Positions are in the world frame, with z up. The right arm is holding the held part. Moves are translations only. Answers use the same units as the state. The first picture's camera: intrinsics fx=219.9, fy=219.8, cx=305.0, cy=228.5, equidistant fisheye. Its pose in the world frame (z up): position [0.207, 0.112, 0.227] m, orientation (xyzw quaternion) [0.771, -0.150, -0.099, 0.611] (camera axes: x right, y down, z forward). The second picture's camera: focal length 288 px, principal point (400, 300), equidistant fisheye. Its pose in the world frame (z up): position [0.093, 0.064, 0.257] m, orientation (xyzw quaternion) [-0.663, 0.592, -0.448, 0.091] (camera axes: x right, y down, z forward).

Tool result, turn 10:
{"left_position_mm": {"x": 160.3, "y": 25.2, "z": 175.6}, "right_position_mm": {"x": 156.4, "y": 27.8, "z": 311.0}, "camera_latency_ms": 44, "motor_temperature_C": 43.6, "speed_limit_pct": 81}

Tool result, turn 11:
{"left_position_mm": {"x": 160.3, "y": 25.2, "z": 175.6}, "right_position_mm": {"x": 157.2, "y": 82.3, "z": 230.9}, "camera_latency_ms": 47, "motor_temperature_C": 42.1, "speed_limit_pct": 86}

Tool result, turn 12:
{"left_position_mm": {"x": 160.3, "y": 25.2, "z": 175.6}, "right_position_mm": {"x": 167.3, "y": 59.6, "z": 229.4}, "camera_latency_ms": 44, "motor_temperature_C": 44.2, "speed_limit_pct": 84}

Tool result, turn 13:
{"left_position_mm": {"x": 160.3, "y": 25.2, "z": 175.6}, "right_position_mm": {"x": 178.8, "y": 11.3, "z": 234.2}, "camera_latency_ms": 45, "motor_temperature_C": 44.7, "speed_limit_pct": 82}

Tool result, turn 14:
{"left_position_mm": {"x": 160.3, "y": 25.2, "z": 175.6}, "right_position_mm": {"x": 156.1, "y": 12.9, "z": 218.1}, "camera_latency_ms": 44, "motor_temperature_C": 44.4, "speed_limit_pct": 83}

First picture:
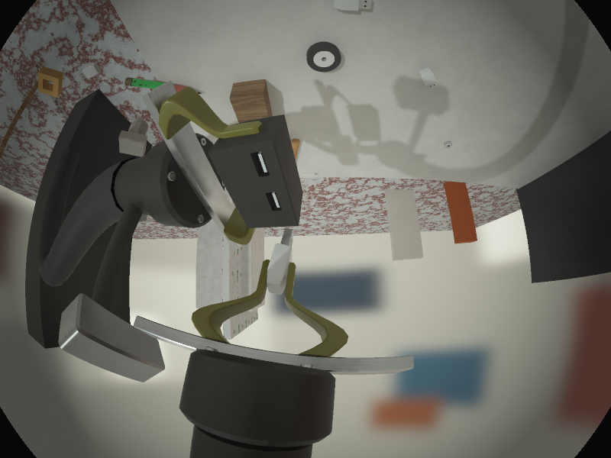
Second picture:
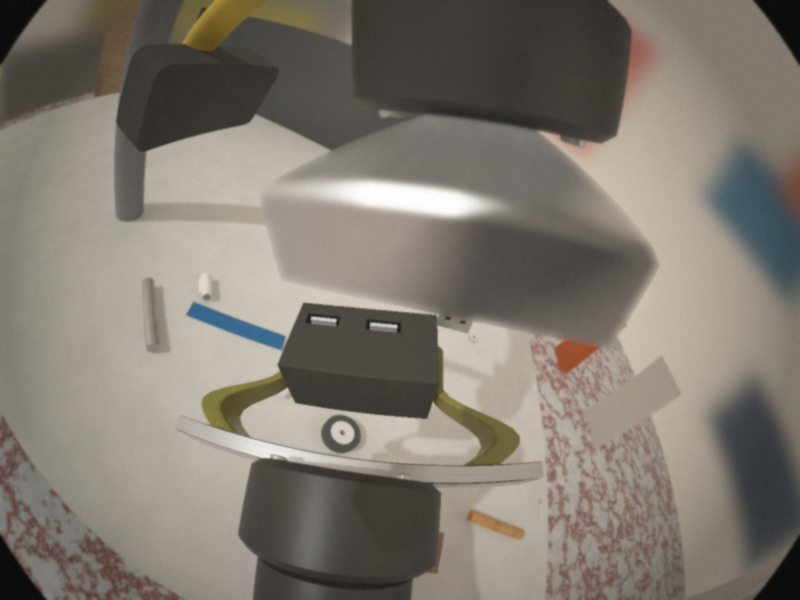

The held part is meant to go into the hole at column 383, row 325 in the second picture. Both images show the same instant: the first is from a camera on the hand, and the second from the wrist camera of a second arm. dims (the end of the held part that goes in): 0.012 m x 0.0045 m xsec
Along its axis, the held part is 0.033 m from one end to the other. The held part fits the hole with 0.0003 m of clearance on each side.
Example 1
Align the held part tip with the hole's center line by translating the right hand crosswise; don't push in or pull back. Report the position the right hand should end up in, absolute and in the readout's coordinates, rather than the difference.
{"x": 158.3, "y": 35.3, "z": 207.3}
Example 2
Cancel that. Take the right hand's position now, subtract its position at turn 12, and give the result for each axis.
{"x": -11.2, "y": -46.7, "z": -11.3}
